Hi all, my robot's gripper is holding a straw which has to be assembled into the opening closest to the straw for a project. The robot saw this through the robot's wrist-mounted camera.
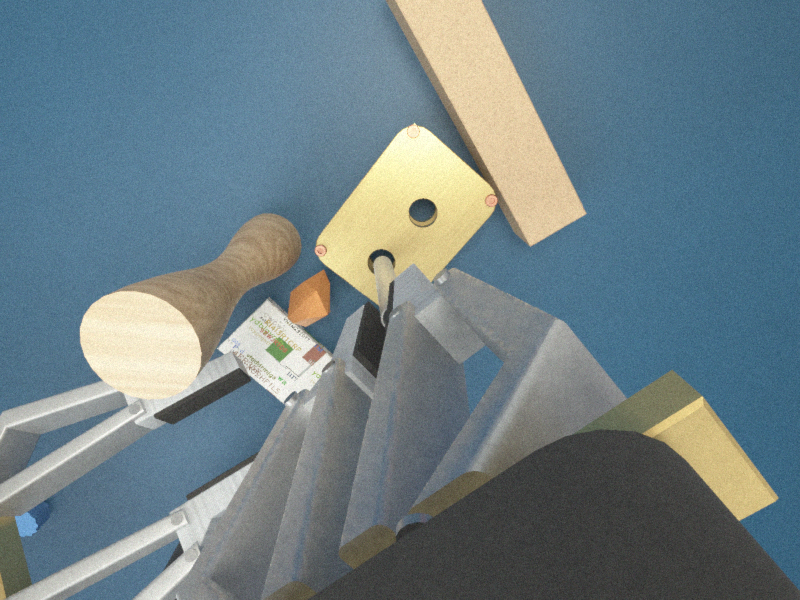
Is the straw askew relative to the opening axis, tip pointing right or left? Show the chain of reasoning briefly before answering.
Tip at (382, 265)
30 mm back along its center line: (385, 279)
If it were straight, that would be at (379, 282)
The difference has a component of 5.7 px right
At about 2.17 px/mm, that's 5.7 / 2.17 = 2.6 mm
Its rear end leans asin(2.6 / 30) = 5° that way, so its tip points left
Final answer: Left
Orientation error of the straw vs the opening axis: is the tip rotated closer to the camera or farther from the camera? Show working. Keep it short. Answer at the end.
If it were straight, the straw would be seen about 16° from end-on
It's seen about 13° from end-on
Its rear end leans 16 - 13 = 3° closer to the camera, so its tip points farther from the camera
Final answer: Farther
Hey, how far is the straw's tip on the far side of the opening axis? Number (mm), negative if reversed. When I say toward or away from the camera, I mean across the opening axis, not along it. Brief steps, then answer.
Tip at (382, 265), opening at (381, 262)
Gap along the axis ≈ 10.8 mm
Pushed straight in, it lands at (383, 259)
Its miss has a component of 3.5 px closer to the camera
Scale that way ≈ 1.76 px/mm
Offset = 3.5 / 1.76 = 2.0 mm
Final answer: -2.0
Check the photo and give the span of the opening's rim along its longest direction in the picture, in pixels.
28
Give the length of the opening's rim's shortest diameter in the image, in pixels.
27
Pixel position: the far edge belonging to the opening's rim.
(379, 276)
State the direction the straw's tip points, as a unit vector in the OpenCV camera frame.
[-0.09, -0.29, 0.95]
